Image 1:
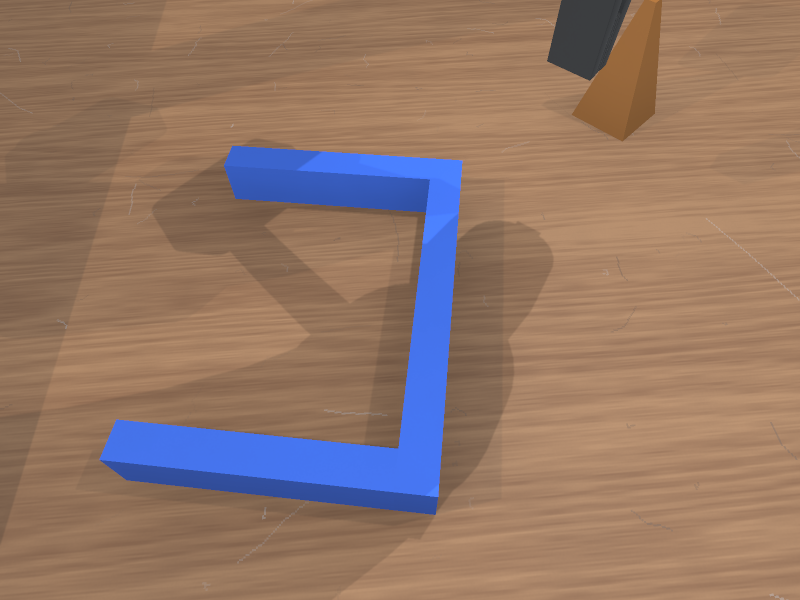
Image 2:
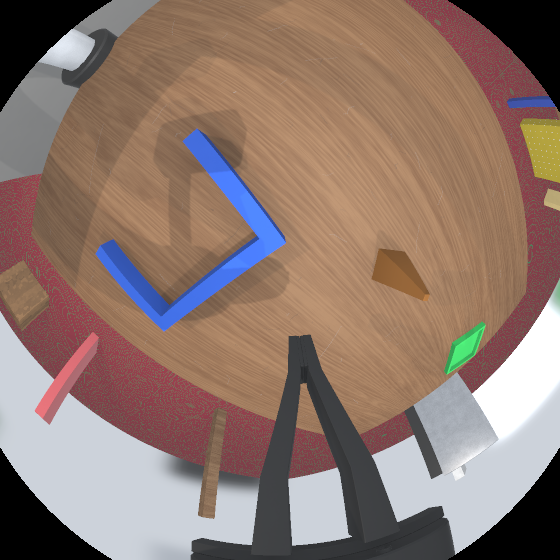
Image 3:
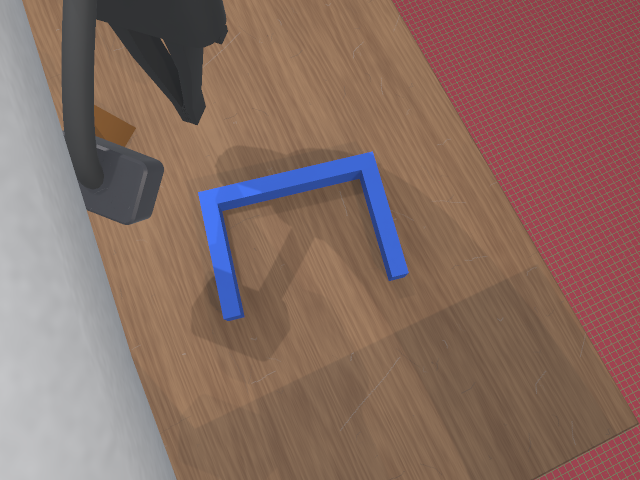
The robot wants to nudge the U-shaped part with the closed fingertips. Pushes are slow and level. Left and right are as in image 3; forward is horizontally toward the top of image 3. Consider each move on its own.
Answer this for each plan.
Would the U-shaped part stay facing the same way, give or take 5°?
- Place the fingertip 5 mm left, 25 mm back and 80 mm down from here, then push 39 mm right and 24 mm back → No.
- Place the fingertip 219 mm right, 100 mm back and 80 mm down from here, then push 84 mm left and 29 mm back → No.
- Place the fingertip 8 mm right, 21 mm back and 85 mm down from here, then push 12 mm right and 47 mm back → No.
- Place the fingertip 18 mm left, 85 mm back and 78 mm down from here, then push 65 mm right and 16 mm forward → Yes.
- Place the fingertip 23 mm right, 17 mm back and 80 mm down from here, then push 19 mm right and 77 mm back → No.
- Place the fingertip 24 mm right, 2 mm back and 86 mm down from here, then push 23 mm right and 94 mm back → No.
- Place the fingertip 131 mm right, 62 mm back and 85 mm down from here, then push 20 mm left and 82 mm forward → No.
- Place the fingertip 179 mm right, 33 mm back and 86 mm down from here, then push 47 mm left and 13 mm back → Yes.
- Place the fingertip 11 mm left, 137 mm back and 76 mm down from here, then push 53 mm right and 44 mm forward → Yes.
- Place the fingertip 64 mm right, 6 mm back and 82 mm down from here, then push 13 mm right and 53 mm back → Yes.
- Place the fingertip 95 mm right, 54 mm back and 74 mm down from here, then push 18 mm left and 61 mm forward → No.
